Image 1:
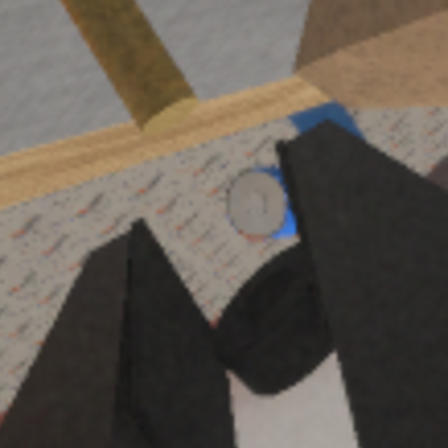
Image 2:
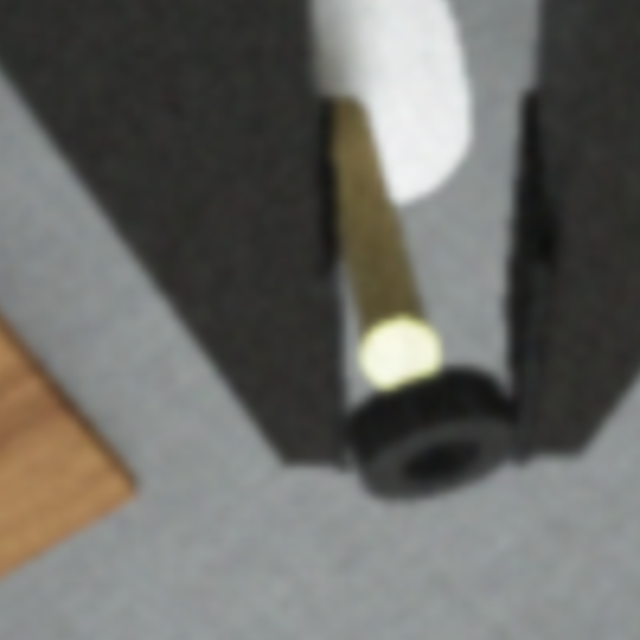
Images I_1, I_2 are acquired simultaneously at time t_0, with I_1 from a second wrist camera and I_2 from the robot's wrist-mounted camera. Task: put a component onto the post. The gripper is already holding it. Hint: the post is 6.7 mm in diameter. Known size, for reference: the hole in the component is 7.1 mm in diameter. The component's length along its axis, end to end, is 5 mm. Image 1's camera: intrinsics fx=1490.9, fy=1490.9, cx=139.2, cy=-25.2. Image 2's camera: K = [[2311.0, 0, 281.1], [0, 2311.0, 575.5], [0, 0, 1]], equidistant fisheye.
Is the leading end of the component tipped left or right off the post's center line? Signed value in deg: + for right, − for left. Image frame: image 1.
-13
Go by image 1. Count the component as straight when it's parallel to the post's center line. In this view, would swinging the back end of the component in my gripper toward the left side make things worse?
No
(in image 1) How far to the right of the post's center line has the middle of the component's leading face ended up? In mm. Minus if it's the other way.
-1
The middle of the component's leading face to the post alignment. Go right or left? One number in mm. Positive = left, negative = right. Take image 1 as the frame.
-1
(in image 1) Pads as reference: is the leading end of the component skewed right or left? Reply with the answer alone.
left
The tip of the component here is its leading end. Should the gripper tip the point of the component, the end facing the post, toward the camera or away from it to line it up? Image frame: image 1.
Away from it
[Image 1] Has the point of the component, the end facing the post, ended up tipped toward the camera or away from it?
Toward the camera
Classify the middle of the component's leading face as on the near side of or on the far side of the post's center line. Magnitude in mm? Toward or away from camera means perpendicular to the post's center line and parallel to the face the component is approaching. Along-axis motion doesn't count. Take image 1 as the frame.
7 mm to the near side
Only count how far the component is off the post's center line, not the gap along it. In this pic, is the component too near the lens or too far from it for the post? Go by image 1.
Too near
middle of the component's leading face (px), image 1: [264, 296]
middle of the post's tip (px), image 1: [170, 116]
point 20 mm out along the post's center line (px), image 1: [277, 286]
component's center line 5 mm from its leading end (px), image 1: [302, 333]
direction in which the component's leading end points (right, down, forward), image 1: [-0.70, -0.70, -0.14]
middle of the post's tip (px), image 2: [400, 355]
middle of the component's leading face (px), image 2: [423, 406]
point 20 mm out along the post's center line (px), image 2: [428, 471]
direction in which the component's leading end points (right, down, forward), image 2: [-0.25, -0.89, 0.38]
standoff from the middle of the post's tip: 21 mm
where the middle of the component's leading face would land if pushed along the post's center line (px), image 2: [392, 284]
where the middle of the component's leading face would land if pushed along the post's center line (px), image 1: [146, 105]
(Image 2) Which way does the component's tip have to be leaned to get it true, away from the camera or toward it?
Away
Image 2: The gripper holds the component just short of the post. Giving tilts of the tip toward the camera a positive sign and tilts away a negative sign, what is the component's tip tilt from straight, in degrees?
+32°
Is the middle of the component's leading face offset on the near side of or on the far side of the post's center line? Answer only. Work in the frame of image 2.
near side
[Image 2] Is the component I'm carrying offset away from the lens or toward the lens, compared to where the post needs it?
It's offset toward the lens.
